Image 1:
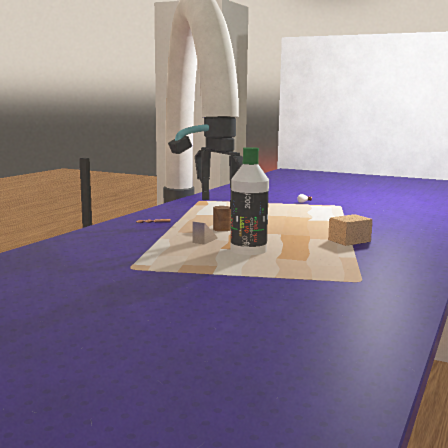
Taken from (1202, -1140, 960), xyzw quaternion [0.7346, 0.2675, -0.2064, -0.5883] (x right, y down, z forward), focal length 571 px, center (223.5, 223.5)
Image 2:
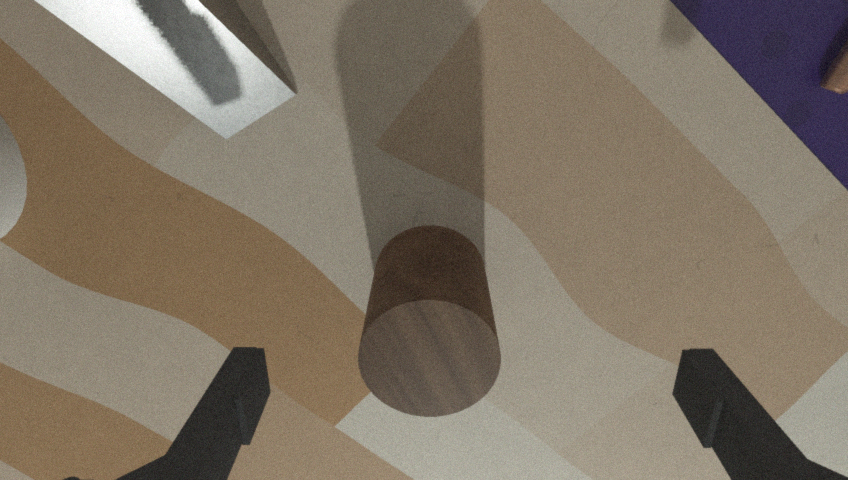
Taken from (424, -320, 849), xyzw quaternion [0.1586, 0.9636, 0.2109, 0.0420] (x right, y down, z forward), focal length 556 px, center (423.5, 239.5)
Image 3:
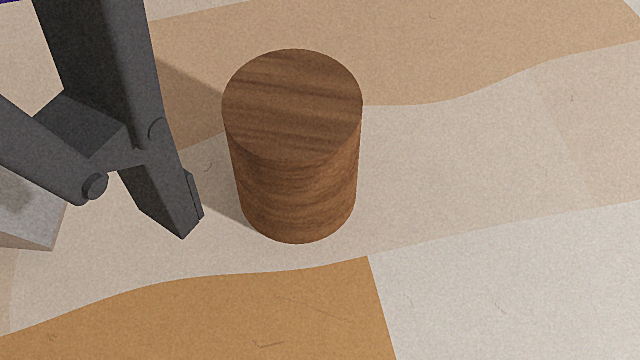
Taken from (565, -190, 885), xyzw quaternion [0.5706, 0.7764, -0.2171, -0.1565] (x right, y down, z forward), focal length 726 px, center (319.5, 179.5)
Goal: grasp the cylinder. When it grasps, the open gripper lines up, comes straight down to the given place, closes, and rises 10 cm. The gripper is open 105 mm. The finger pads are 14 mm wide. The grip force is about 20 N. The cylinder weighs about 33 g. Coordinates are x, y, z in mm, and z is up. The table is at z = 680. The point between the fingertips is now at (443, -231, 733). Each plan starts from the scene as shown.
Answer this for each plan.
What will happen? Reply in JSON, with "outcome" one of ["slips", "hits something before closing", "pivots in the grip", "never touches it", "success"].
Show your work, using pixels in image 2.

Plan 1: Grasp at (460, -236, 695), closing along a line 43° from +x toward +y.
Open fingertips: (342, 409) and (496, 158)
Their height above the table: 15 mm
Way in: clear.
The fingers overlap it by 33 mm from their tips.
Width at the pads: 37 mm
Once gripped, the pads press on it head-on.
Weight: about 33 g
Center of mass: (429, 313), 6 mm horizontally from the middle of where it's gripped
The pads can hold that.
Answer: {"outcome": "success"}

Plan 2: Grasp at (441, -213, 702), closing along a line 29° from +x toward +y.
Open fingertips: (382, 441) and (616, 242)
Their height above the table: 22 mm
Way in: clear.
The fingers overlap it by 26 mm from their tips.
They meet a corner or a slope.
That's too steep for friction to hold.
Answer: {"outcome": "slips"}
